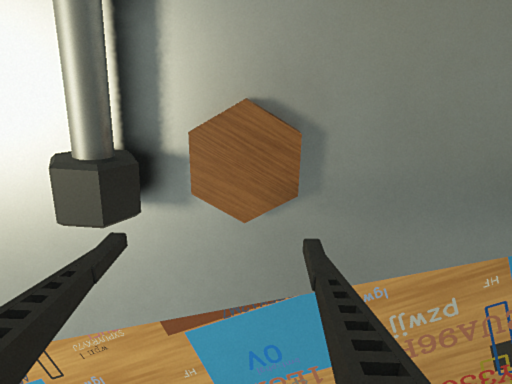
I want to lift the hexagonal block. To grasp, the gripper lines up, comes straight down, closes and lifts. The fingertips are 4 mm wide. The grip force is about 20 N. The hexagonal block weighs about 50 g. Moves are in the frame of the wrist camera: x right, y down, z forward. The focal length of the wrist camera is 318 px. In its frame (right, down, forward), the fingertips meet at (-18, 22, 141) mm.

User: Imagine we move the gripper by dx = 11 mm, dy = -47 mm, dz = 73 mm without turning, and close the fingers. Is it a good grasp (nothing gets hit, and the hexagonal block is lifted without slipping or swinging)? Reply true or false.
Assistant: true

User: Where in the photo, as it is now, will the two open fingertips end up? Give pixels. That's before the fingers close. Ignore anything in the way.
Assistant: (187, 153) and (303, 156)

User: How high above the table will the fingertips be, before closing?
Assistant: 8 mm

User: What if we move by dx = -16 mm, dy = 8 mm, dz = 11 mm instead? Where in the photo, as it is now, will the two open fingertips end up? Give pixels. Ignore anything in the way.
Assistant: (102, 253) and (265, 259)

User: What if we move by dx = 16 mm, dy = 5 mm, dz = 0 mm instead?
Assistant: (163, 251) and (338, 257)

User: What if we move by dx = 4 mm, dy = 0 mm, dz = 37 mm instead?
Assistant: (160, 229) and (299, 234)
